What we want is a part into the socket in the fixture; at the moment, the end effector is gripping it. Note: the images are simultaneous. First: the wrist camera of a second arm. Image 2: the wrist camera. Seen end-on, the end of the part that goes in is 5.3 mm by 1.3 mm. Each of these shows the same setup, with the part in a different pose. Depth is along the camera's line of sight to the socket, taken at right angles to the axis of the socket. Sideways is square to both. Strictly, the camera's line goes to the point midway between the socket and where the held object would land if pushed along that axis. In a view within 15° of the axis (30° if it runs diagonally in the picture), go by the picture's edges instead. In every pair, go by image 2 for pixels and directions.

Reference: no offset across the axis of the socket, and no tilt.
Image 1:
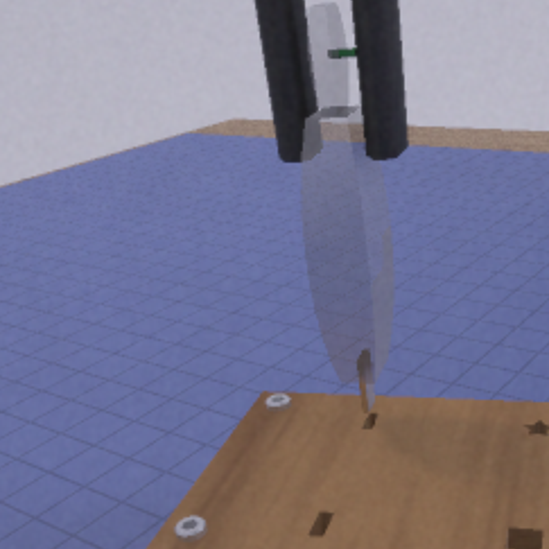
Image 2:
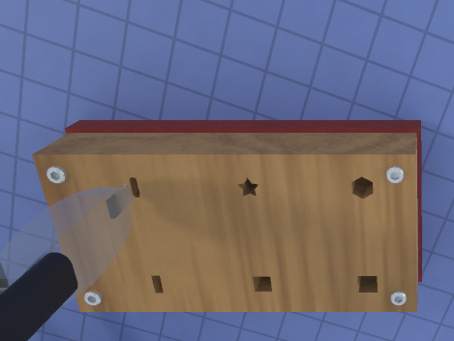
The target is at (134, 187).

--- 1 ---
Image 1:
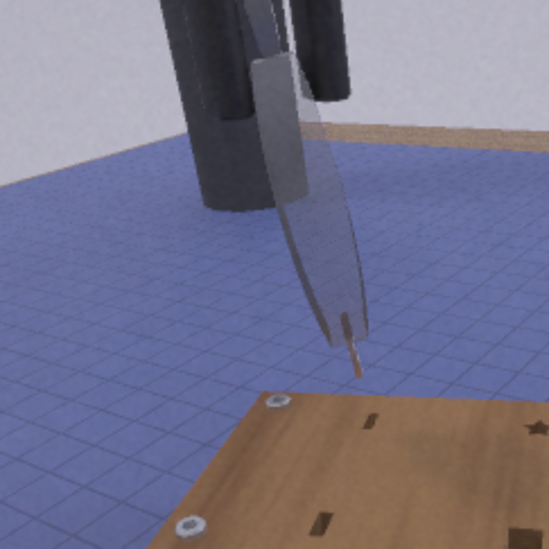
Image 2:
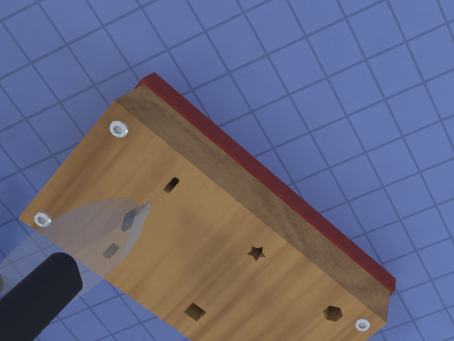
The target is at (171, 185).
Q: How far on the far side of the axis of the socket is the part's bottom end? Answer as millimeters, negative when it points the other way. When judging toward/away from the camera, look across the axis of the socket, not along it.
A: +2.9

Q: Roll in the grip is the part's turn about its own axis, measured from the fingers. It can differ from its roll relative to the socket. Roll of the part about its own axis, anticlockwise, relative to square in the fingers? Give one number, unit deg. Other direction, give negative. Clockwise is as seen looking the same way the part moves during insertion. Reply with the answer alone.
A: -26

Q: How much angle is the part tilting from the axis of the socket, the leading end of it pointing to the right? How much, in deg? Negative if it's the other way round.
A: +8

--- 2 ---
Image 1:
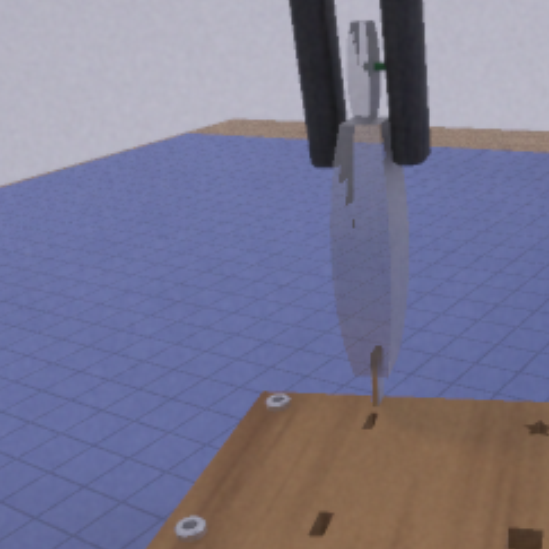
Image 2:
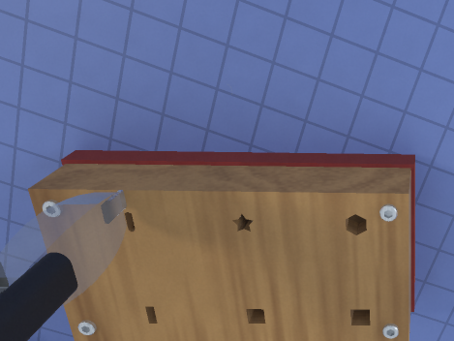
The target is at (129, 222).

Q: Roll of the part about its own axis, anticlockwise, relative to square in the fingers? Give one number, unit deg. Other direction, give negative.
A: 0

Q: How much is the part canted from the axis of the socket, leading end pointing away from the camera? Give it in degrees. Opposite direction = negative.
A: +4

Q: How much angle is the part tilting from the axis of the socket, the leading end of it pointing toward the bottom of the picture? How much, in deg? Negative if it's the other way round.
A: 0

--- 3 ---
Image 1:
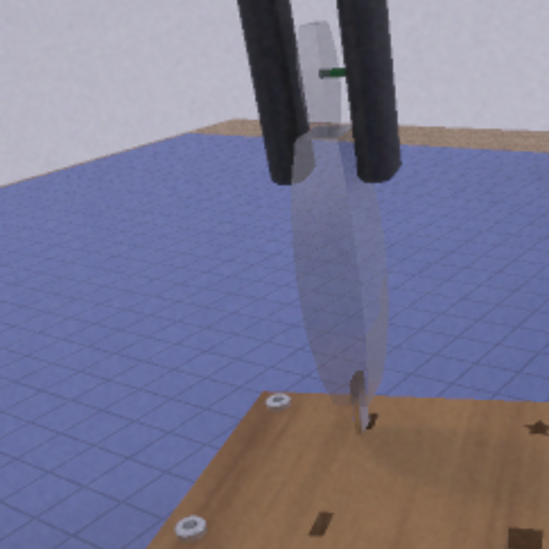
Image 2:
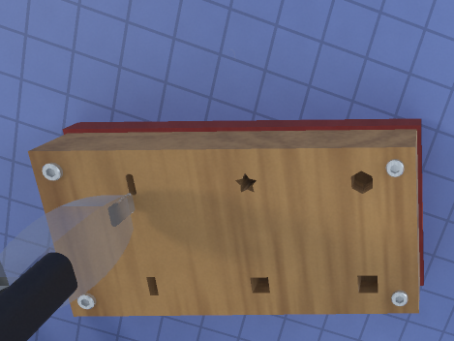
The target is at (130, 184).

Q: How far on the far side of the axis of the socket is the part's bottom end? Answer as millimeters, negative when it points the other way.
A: +2.7

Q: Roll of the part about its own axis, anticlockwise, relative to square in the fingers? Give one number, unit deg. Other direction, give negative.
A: 0

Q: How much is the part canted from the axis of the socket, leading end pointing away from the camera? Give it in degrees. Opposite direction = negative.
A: 0

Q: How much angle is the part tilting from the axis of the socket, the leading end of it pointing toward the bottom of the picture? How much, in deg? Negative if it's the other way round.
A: 0

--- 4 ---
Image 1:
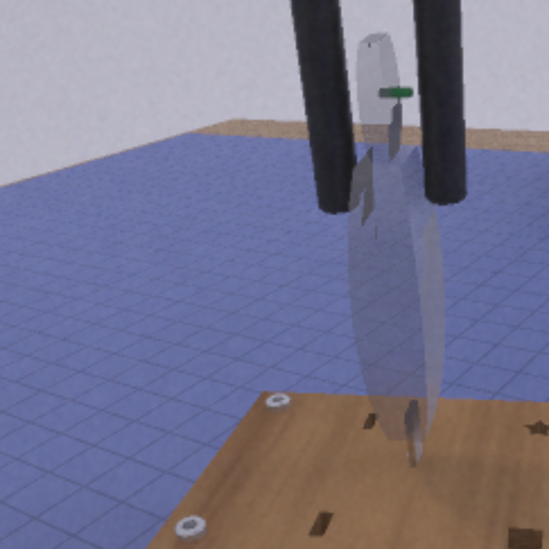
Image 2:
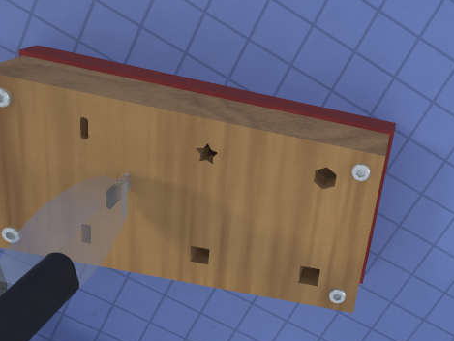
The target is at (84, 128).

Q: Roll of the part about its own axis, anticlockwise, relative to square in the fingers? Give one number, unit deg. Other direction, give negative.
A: -14

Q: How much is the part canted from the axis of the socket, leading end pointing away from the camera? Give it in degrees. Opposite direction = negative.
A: -3

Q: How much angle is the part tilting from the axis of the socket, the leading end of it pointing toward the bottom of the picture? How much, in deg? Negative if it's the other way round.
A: -4
